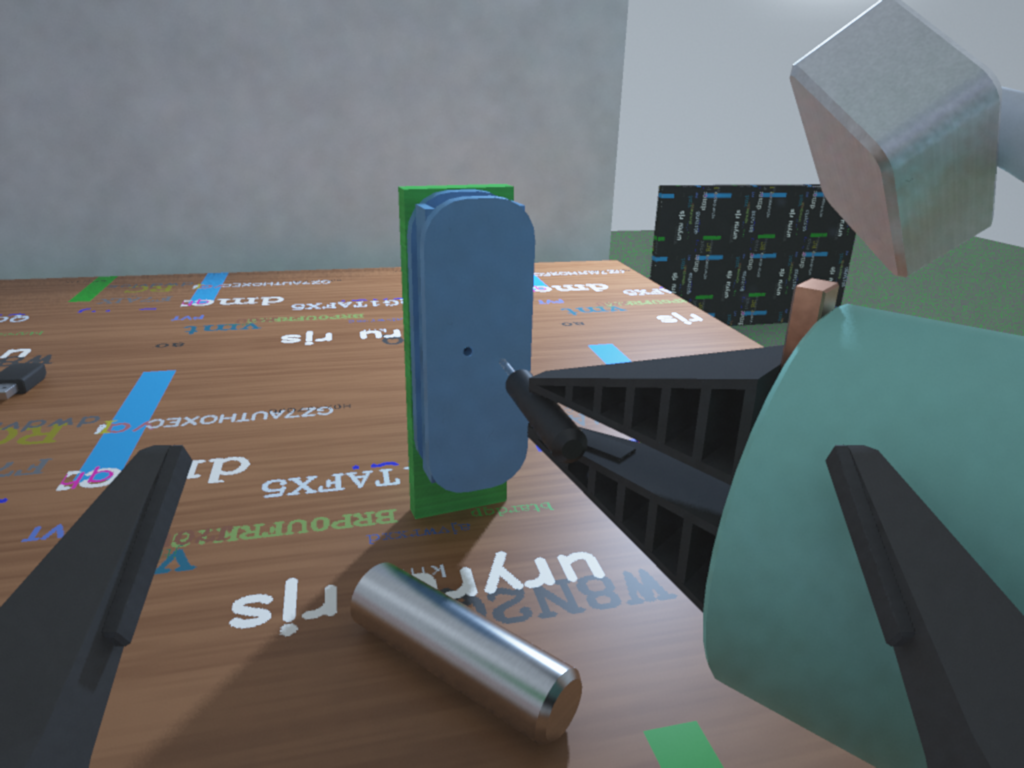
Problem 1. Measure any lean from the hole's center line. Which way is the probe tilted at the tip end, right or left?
Right

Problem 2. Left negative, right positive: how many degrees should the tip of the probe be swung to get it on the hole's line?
-7°

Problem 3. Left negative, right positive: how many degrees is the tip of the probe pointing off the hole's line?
7°

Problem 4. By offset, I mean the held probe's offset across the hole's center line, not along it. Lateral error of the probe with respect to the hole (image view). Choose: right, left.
Right

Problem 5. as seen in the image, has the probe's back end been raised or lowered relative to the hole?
it's been raised.
